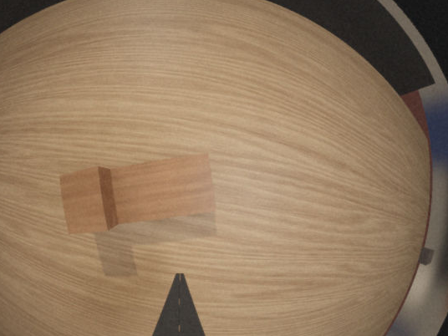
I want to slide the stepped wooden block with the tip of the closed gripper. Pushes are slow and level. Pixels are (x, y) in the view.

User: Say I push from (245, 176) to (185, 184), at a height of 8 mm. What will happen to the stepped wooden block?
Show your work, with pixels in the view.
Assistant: In the view, it goes mostly left.
The center of mass is at (127, 194).
The push's line passes through the center of mass.
Pushing left, through the center of mass, slides it with almost no turn.
Answer: It slides along with almost no turn.
